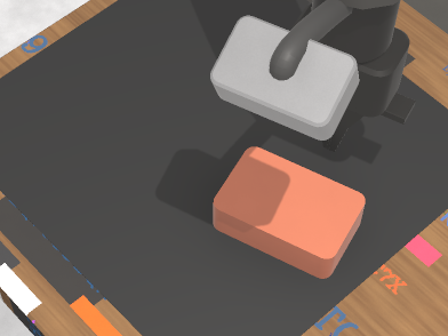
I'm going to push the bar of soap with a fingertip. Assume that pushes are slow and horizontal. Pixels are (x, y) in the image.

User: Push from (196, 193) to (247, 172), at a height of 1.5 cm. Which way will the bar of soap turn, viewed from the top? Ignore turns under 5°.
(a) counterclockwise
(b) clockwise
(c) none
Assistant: b
